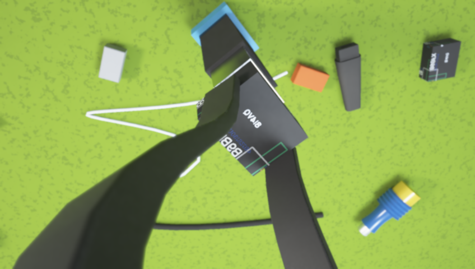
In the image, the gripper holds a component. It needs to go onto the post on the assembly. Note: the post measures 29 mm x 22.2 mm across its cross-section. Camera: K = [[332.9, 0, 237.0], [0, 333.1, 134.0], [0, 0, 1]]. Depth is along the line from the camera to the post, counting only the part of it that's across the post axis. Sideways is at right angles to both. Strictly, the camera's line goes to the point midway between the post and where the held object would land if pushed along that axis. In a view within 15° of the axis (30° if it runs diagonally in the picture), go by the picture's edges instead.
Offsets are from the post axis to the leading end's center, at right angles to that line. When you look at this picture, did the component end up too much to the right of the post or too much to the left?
left

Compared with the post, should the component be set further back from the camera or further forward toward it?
Further back
